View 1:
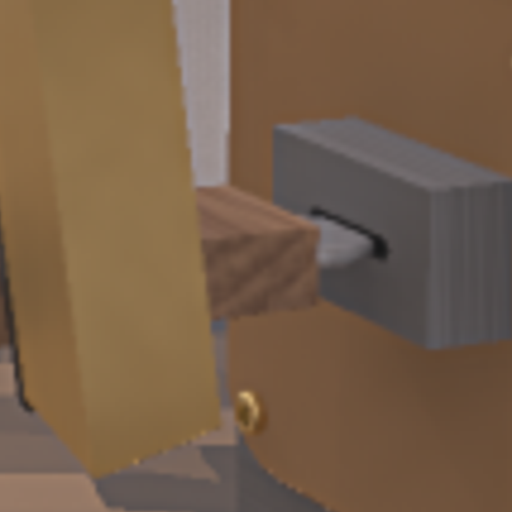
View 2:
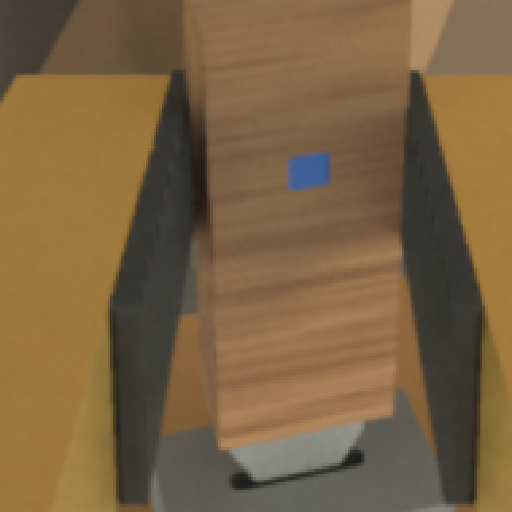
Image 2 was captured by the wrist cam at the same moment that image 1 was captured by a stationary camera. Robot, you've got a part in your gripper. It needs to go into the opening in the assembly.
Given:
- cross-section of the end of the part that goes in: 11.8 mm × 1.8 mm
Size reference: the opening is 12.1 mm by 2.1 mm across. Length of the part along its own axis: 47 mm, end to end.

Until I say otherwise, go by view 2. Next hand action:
It's lined up and straight, so push it straight in.
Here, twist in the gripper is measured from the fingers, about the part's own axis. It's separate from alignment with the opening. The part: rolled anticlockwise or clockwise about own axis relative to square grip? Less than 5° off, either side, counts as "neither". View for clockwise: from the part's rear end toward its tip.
anticlockwise
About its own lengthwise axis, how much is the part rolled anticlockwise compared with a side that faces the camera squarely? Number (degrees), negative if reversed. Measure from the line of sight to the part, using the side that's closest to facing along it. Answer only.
15.1
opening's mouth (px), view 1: (348, 233)
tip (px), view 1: (347, 234)
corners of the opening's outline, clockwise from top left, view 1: (310, 205), (388, 239), (387, 263), (310, 228)
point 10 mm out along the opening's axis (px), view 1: (251, 244)
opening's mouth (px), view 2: (297, 469)
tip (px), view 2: (297, 467)
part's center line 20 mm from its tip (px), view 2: (296, 291)
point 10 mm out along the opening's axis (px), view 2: (297, 385)
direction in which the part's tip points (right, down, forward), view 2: [0.00, 0.84, 0.55]
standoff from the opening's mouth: 0.2 mm
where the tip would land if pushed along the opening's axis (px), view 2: (297, 468)
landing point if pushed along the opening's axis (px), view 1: (348, 234)
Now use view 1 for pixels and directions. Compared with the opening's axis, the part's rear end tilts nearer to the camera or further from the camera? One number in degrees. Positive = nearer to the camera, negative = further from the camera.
-0.1
